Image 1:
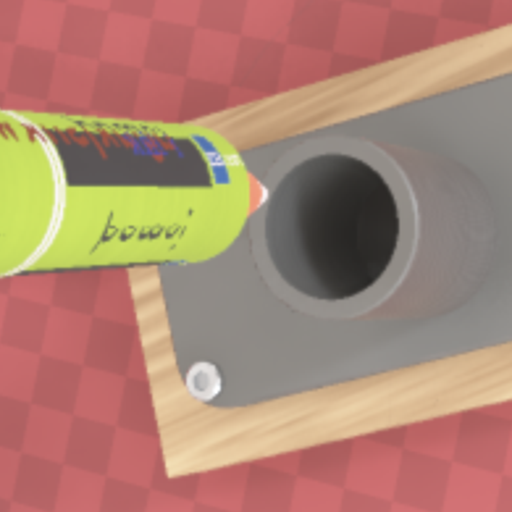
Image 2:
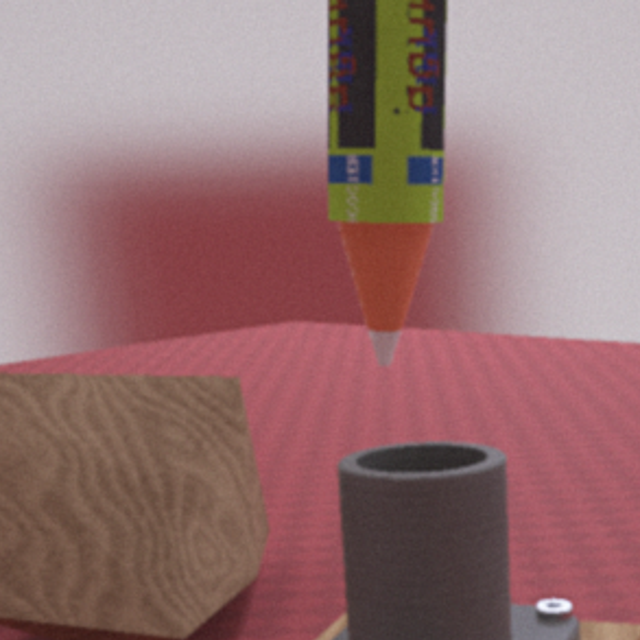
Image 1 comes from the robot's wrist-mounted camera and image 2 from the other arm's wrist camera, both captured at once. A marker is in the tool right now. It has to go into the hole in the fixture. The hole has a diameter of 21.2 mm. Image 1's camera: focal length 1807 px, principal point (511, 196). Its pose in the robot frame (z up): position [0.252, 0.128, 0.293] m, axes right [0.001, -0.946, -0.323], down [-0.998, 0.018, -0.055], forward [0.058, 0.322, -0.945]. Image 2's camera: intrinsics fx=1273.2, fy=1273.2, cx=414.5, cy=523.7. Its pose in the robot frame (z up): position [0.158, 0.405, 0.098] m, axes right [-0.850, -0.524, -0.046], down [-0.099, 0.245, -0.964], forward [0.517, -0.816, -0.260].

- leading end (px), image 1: (262, 194)
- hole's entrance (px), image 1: (331, 226)
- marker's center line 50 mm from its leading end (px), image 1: (68, 193)
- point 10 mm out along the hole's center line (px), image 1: (301, 224)
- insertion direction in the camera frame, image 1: [0.32, 0.06, 0.94]
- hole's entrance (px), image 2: (421, 458)
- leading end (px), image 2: (384, 365)
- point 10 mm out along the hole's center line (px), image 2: (419, 395)
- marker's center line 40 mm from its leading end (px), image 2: (386, 93)
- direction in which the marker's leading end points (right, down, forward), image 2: [-0.02, 0.96, 0.27]
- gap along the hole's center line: 15 mm
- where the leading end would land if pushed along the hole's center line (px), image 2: (389, 460)
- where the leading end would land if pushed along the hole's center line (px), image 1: (309, 200)

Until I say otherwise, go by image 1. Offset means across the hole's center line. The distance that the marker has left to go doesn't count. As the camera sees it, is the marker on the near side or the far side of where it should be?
the far side

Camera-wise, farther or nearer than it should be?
Farther

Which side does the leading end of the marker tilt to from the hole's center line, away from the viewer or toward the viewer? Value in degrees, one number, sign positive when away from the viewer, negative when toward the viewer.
2

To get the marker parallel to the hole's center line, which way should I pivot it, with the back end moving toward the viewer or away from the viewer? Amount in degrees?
away, 2 degrees

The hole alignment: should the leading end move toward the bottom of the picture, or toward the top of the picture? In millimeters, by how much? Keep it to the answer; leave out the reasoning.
down, 4 mm

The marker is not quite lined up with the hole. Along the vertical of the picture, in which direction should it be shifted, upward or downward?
Downward

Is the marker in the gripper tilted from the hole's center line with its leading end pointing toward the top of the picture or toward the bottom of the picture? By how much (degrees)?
up, 3 degrees

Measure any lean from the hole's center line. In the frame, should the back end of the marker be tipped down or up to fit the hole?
up

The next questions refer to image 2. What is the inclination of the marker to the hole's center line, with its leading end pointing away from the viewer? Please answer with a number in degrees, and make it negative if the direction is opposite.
0

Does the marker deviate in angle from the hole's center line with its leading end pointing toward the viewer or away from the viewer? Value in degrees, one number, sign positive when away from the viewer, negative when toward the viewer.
0
